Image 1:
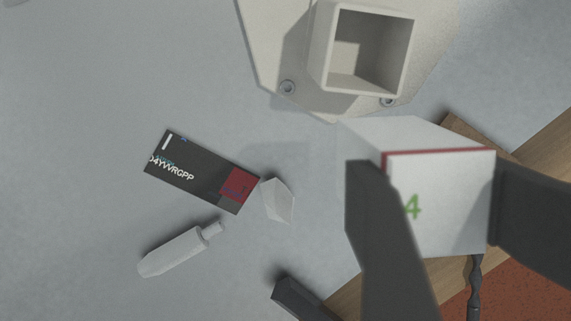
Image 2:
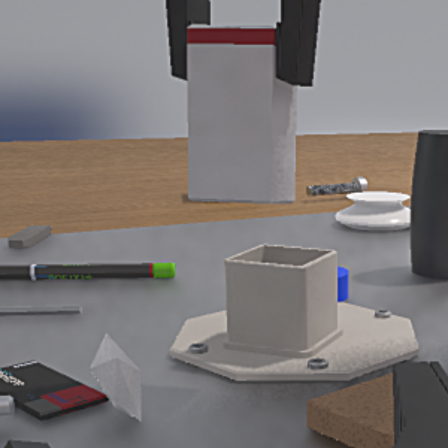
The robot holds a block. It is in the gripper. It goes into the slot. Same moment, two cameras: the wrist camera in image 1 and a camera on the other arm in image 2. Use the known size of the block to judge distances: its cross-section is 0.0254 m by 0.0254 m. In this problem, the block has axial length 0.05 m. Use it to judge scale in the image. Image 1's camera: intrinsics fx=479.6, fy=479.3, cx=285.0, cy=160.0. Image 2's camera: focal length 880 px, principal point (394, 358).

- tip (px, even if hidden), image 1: (373, 154)
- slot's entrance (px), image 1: (369, 53)
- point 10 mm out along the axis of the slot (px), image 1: (378, 59)
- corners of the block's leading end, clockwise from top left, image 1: (338, 120), (410, 117), (406, 187), (338, 191)
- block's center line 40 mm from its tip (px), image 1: (423, 194)
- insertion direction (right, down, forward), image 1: [-0.13, -0.39, 0.91]
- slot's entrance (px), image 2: (282, 255)
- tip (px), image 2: (243, 202)
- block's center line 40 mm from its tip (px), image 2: (244, 67)
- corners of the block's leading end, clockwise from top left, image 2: (191, 200), (220, 200), (291, 203), (268, 204)
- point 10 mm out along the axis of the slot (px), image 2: (281, 226)
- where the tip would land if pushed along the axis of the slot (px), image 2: (246, 272)
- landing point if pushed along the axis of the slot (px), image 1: (355, 132)
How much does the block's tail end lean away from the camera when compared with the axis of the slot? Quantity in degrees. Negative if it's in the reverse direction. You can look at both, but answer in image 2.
8
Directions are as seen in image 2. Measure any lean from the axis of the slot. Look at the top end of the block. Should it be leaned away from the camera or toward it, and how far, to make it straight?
Toward the camera, 8 degrees
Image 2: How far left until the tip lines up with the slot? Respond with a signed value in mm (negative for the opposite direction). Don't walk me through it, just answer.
-12.0
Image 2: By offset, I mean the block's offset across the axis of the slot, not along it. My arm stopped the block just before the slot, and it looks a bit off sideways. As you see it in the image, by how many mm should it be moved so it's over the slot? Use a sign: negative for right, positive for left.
-12.0 mm
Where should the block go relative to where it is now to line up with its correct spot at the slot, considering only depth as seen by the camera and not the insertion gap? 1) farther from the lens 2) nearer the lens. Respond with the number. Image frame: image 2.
1
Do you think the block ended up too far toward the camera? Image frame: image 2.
Yes
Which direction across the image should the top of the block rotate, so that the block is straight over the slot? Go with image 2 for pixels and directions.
Left
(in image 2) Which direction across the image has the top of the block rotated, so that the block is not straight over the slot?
Right
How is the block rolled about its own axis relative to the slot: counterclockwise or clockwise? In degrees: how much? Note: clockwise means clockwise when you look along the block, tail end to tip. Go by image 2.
counterclockwise, 9°
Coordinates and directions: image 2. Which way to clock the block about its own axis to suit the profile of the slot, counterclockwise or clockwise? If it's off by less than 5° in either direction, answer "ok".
clockwise
